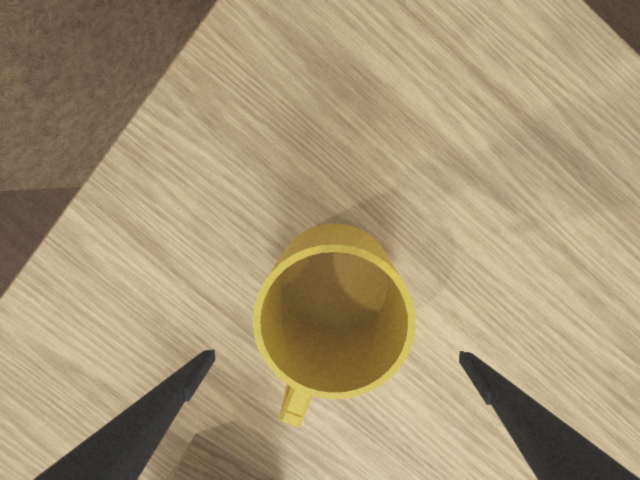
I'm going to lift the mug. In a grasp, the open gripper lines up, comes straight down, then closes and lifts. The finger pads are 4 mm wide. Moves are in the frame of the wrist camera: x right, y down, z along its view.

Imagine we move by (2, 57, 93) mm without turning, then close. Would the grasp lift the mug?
No.
